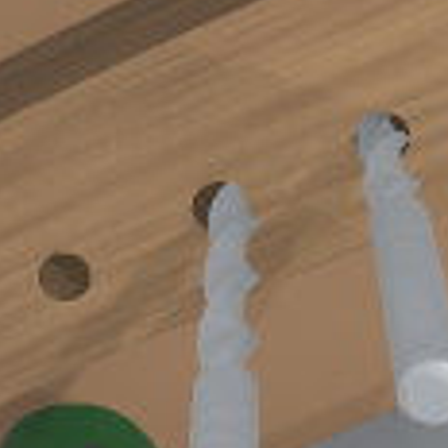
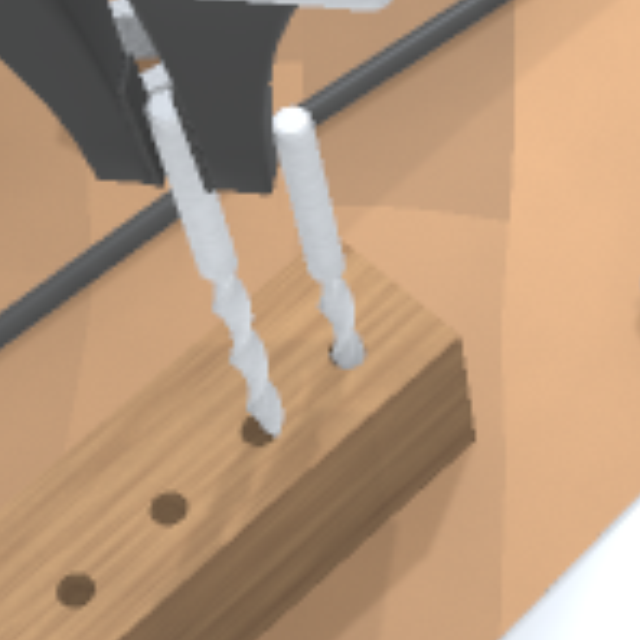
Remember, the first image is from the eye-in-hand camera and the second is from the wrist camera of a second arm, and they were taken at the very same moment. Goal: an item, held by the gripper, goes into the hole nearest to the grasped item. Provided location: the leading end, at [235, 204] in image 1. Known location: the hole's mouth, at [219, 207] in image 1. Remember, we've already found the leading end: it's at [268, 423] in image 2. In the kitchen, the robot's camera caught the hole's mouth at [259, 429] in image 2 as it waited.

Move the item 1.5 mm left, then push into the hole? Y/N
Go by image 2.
Yes. It's already straight, so go ahead.
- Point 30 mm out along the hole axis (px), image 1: [208, 353]
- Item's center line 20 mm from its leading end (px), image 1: [230, 294]
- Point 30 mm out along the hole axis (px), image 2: [217, 303]
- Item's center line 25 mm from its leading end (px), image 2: [235, 319]
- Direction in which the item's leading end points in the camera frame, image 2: [0.02, 0.39, 0.92]
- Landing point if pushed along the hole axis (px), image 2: [269, 423]
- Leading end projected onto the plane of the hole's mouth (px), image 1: [235, 203]
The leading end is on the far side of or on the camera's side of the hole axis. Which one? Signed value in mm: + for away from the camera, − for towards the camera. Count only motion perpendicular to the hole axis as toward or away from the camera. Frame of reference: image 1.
-0.5
